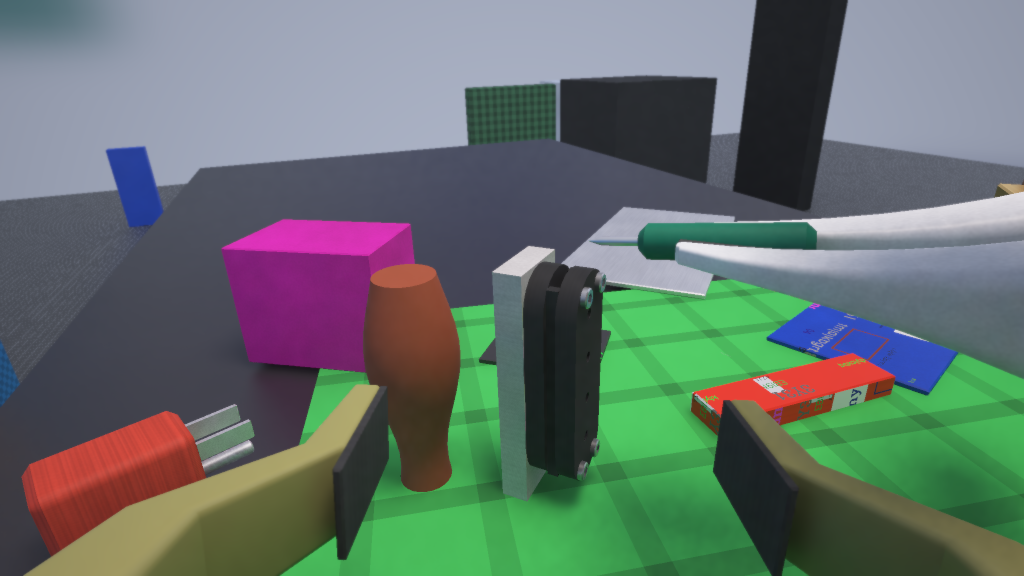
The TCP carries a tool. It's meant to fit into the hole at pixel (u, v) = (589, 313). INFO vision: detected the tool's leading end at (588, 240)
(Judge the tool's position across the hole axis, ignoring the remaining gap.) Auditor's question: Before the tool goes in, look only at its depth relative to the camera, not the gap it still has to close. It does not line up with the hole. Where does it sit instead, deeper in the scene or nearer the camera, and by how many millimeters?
Nearer the camera, 10.8 mm

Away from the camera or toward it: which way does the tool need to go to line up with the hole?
away

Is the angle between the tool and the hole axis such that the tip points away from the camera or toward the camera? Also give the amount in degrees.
Away, 4°

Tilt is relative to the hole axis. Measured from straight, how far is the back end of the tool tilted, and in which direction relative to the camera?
4°, toward the camera

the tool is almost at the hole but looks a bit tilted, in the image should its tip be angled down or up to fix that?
its tip should be angled up.

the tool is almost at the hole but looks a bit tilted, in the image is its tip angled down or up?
its tip is angled down.

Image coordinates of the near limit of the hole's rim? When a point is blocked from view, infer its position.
(587, 313)

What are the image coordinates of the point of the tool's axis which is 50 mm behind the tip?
(805, 242)

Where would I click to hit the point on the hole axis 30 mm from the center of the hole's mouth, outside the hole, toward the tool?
(700, 333)

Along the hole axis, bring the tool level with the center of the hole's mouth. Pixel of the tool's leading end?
(588, 240)

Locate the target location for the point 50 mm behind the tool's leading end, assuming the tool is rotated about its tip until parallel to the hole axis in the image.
(802, 266)
